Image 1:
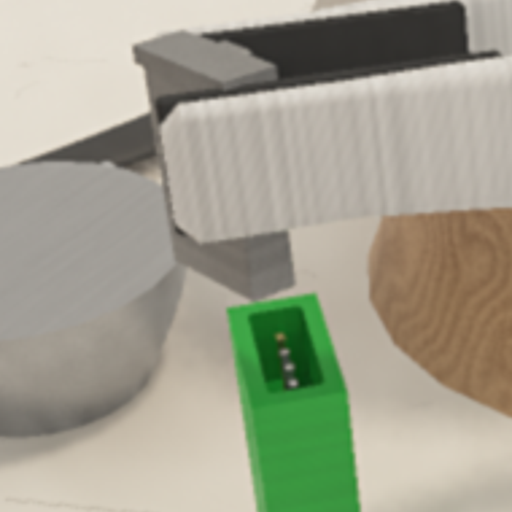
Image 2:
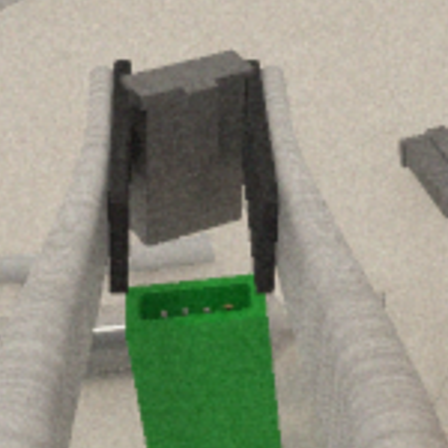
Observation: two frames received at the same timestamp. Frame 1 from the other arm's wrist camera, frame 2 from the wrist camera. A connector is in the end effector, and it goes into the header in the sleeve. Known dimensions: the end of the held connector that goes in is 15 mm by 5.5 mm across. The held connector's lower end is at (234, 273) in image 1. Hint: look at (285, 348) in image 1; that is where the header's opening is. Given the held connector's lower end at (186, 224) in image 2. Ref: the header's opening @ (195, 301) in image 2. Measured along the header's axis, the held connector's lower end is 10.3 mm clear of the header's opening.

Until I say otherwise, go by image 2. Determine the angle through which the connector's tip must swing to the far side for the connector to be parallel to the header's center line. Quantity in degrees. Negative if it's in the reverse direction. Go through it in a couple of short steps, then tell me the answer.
If it were straight, the connector would be seen about 55° from end-on
It's seen about 55° from end-on
Its top leans 55 - 55 = 0°
Answer: 0

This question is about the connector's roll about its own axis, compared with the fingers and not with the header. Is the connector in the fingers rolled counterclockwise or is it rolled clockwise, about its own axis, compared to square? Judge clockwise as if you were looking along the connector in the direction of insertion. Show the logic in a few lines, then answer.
Across its tip, its midline runs from (137, 238) to (233, 210)
Square in the fingers, that would run from (131, 224) to (240, 224)
So it's rolled about 27° counterclockwise
Answer: Counterclockwise

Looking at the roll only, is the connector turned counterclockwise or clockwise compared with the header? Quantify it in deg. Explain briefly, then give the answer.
Across its tip, its midline runs from (137, 238) to (233, 210)
Matched to the header, that would run from (131, 224) to (240, 224)
So it's rolled about 27° counterclockwise
Answer: 27° counterclockwise

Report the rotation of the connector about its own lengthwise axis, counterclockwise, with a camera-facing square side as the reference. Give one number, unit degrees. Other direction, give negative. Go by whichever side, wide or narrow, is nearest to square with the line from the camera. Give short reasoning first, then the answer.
Across its tip, its midline runs from (137, 238) to (233, 210)
Square to the camera, that would run from (131, 223) to (240, 225)
So it's rolled about 28° counterclockwise
Answer: 28

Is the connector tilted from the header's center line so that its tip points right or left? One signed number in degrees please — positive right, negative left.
-7

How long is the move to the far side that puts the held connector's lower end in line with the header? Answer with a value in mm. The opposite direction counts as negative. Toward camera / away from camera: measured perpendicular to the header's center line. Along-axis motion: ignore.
-4.1
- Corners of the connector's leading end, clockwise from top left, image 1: (172, 261), (217, 244), (298, 286), (253, 304)
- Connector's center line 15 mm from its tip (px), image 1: (214, 138)
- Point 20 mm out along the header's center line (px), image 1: (264, 186)
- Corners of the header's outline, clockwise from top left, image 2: (139, 294), (249, 282), (252, 308), (139, 320)
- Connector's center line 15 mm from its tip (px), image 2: (187, 131)
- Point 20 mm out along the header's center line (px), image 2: (178, 182)
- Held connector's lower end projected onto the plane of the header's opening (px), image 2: (194, 283)
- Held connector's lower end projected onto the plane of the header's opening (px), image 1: (246, 354)

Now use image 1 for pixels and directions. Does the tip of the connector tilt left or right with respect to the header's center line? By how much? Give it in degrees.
0°

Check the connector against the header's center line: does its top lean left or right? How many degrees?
0°
